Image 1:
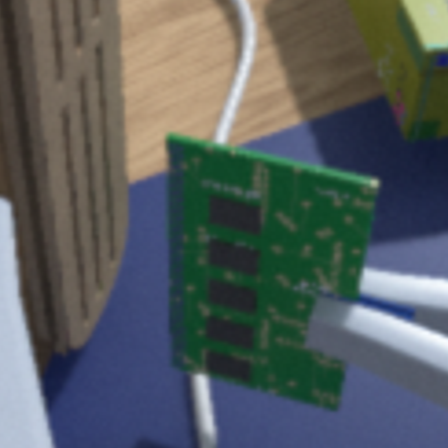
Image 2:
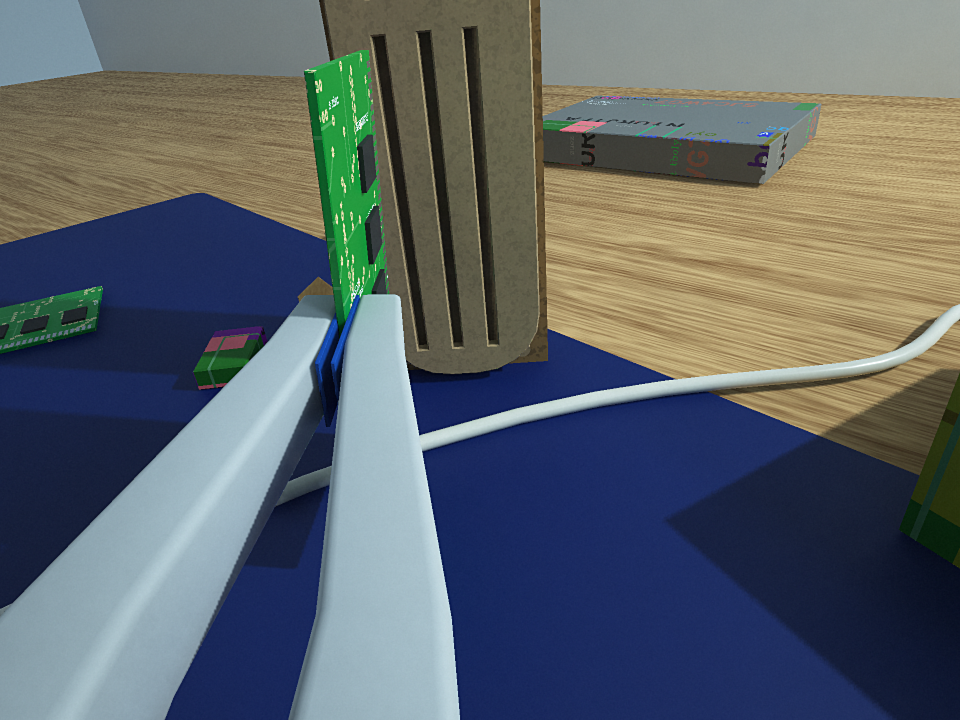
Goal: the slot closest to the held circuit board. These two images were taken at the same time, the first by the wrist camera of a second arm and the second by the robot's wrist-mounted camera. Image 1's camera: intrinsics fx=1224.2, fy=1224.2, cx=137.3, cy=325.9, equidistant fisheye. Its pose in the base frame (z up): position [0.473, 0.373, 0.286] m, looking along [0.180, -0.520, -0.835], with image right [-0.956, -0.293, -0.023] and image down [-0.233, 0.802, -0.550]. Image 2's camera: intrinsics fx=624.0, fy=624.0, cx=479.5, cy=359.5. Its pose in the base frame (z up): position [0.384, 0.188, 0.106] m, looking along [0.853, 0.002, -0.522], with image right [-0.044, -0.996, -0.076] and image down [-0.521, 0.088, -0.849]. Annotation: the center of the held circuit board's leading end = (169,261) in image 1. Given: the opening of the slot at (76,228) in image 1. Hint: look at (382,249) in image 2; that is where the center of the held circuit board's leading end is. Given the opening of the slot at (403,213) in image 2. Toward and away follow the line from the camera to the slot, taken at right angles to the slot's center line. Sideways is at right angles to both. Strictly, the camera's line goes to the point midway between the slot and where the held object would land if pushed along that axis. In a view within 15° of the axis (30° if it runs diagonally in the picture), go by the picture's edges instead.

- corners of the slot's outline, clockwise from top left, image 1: (67,106), (88,318), (84,326), (62,115)
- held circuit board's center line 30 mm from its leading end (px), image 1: (292,293)
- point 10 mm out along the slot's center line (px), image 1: (115,238)
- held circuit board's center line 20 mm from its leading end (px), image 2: (368,282)
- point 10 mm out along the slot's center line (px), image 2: (399,226)
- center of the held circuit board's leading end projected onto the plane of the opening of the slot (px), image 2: (394,214)
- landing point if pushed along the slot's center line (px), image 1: (72,235)
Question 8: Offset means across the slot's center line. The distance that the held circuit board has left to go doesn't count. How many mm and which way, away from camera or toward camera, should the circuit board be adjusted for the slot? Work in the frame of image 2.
1 mm toward the camera.
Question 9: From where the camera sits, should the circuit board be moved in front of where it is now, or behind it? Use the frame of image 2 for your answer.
in front
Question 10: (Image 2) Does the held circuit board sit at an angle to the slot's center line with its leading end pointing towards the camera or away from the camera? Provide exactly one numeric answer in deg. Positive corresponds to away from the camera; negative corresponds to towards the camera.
2
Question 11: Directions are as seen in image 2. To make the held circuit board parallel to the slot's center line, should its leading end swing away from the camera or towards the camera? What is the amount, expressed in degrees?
towards, 2°
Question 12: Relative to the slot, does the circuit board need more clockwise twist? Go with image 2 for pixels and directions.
No.
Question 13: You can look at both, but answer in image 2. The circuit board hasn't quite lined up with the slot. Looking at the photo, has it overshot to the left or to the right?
It has overshot to the left.
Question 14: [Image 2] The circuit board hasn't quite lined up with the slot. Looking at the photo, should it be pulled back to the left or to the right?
It should be pulled back to the right.
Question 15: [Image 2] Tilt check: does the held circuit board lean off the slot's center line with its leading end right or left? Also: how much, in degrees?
right, 1°
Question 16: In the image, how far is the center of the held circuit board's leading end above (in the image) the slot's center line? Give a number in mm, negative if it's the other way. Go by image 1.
-2
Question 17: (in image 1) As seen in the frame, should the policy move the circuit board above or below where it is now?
Above
